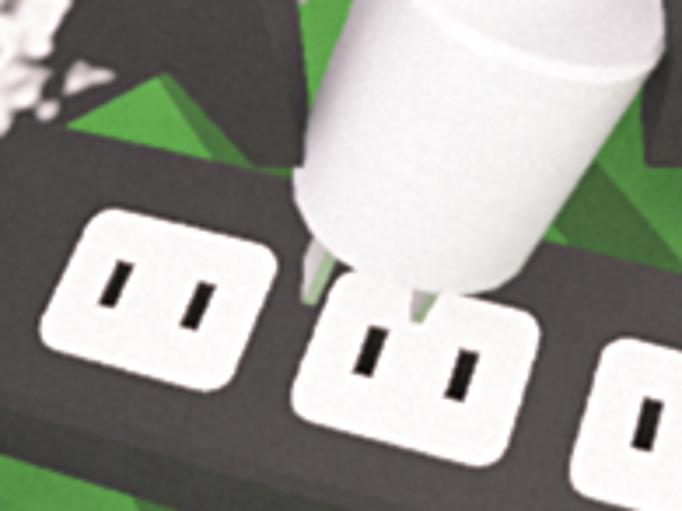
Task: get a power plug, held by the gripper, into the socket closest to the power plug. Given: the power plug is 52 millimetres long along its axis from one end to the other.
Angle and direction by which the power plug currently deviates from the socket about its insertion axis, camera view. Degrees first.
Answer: 16° counterclockwise

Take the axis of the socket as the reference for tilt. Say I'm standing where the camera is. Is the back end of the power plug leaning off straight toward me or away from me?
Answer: Away

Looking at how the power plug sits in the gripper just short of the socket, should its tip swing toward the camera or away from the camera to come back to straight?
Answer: Its tip should swing 3° away from the camera.

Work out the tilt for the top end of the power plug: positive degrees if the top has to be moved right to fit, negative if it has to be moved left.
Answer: -21°

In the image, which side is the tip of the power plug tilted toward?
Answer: Left

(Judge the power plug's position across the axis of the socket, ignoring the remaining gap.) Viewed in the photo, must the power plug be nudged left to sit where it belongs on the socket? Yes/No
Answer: No

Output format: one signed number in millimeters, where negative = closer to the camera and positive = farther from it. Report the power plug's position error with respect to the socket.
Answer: -3.4

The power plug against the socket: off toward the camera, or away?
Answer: toward the camera

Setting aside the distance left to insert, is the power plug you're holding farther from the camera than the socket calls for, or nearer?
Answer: Nearer
